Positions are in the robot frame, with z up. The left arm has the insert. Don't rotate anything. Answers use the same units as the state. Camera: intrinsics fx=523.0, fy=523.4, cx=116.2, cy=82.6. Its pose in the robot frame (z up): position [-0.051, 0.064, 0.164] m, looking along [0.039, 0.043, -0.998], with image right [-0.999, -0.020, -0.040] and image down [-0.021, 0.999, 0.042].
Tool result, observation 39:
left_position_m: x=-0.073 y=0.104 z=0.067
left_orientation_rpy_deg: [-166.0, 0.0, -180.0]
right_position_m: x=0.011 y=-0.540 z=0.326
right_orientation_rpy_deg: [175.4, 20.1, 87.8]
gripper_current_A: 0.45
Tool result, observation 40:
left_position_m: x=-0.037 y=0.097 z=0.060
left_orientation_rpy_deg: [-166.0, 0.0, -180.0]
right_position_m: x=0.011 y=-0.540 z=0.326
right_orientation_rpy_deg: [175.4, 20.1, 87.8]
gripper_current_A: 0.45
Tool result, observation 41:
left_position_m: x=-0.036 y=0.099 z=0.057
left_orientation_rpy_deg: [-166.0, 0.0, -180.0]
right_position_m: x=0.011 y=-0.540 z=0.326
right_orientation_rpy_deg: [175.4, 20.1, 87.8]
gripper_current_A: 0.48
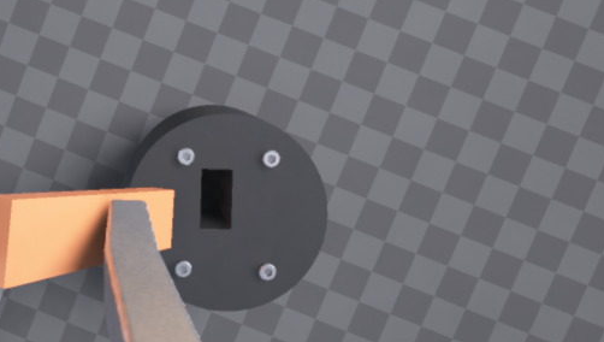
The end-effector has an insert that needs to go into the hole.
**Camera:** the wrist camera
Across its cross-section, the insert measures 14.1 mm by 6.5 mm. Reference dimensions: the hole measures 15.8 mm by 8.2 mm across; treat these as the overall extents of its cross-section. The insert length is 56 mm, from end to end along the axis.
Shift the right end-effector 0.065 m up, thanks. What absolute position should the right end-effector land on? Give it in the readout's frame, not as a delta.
x=0.011 y=-0.540 z=0.391

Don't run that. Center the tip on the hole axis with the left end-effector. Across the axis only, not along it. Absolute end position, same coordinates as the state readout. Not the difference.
x=-0.051 y=0.095 z=0.057
